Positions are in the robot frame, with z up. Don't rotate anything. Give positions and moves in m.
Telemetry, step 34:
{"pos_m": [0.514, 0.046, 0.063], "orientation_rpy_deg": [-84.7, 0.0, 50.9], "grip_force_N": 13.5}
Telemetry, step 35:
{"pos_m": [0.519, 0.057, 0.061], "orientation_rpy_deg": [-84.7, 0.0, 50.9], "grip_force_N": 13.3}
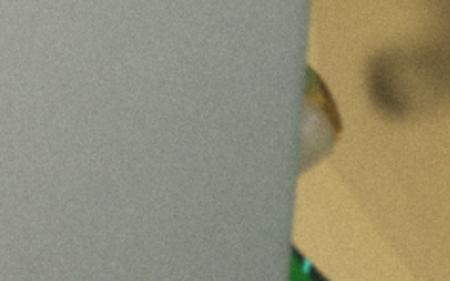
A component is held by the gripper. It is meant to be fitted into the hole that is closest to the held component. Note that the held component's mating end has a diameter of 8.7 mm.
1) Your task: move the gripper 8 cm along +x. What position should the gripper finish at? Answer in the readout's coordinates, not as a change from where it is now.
[0.599, 0.057, 0.061]

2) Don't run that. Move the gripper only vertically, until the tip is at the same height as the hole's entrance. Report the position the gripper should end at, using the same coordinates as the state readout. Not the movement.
[0.519, 0.057, 0.057]

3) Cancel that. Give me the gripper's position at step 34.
[0.514, 0.046, 0.063]

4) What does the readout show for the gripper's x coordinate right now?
0.519
